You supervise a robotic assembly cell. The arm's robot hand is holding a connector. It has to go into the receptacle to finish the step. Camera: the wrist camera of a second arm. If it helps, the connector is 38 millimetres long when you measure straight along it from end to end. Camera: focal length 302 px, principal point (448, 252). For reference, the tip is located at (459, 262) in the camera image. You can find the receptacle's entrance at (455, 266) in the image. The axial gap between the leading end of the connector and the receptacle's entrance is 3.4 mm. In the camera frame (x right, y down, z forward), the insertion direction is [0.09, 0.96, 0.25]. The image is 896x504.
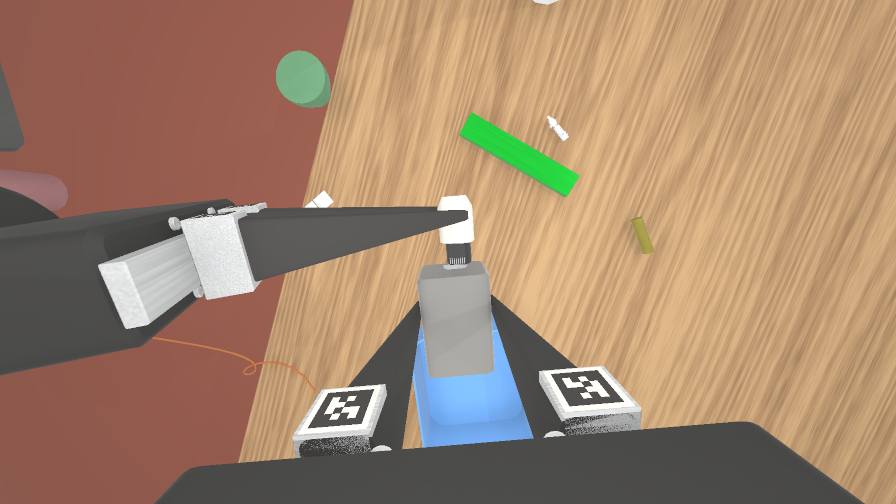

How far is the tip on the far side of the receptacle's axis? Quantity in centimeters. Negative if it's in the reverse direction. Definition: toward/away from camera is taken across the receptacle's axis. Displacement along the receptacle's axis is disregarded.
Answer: -0.4
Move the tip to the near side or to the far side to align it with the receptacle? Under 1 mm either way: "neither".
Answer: Far side
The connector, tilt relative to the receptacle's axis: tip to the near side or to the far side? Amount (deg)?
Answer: Near side, 2°
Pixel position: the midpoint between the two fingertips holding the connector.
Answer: (461, 212)
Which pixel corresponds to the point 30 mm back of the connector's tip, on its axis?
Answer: (454, 210)
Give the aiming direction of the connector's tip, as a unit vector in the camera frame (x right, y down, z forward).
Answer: [0.09, 0.97, 0.21]
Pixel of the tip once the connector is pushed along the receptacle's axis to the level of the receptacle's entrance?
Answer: (459, 268)
